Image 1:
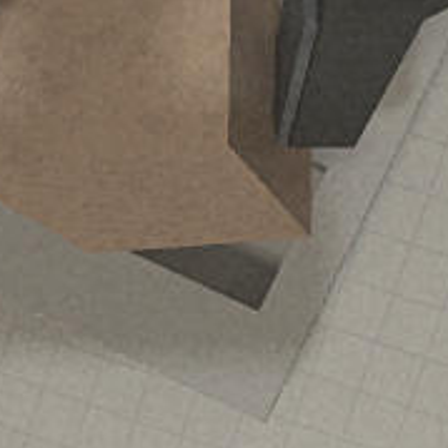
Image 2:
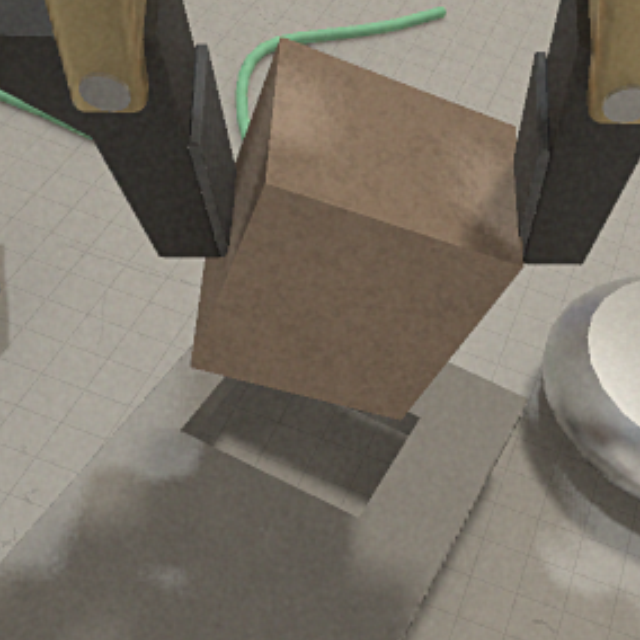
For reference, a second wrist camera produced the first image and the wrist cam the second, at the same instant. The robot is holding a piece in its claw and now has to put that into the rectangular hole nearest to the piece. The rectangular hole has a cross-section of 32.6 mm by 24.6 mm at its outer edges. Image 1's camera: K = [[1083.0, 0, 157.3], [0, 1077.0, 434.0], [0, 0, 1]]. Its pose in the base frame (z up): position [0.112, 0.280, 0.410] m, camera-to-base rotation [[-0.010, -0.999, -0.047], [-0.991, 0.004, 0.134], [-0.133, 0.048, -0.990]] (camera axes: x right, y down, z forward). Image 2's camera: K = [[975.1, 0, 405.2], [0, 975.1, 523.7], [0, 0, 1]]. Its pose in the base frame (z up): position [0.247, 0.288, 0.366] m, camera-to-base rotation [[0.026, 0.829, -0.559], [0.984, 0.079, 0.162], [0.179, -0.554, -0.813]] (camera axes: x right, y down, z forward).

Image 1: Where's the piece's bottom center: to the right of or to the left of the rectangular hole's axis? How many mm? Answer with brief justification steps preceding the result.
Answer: Bottom at [198, 161], rectangular hole at [199, 197]
Gap along the axis ≈ 22.8 mm
Pushed straight in, it lands at [212, 190]
Its miss has a component of 13.1 px to the right
Scale that way ≈ 6.36 px/mm
Offset = 13.1 / 6.36 = 2.1 mm
Final answer: 2.1 mm right
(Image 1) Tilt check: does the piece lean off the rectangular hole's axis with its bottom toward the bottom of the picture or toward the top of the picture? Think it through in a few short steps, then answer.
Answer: Bottom at [198, 161]
30 mm back along its center line: [109, 75]
If it were straight, that would be at [171, 105]
The difference has a component of 34.9 px toward the top of the picture
At about 9.24 px/mm, that's 34.9 / 9.24 = 3.8 mm
Its top leans asin(3.8 / 30) = 7° that way, so its bottom points toward the bottom of the picture
Final answer: down
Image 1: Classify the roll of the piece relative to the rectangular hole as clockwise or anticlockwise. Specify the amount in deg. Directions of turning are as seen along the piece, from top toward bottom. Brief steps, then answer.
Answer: Across its bottom, its midline runs from [92, 172] to [312, 149]
Matched to the rectangular hole, that would run from [104, 123] to [299, 201]
So it's rolled about 26° anticlockwise
Final answer: 26 degrees anticlockwise
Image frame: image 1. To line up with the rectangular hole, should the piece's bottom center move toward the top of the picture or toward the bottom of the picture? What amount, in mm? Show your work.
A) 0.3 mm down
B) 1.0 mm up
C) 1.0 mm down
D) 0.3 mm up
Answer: Bottom at [198, 161], rectangular hole at [199, 197]
Gap along the axis ≈ 22.8 mm
Pushed straight in, it lands at [212, 190]
Its miss has a component of 6.3 px toward the top of the picture
Scale that way ≈ 6.41 px/mm
Offset = 6.3 / 6.41 = 1.0 mm
Final answer: C
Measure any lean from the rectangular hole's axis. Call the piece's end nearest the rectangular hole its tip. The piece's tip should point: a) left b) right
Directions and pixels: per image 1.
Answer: a
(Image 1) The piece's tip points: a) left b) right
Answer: b
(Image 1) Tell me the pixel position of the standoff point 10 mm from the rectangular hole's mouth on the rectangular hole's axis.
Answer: [192, 185]
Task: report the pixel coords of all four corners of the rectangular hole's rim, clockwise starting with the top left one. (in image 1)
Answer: [139, 83], [328, 167], [258, 311], [74, 225]
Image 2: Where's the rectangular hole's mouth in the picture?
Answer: [304, 423]
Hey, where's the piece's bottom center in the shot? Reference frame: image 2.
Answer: [304, 329]
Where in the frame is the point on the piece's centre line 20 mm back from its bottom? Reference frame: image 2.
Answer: [353, 241]
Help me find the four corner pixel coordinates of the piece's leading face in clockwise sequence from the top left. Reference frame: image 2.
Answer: [207, 237], [403, 295], [401, 420], [189, 367]
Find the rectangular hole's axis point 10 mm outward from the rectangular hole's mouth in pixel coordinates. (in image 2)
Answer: [310, 383]
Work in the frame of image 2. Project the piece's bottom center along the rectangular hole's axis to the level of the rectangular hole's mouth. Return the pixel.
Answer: [291, 427]
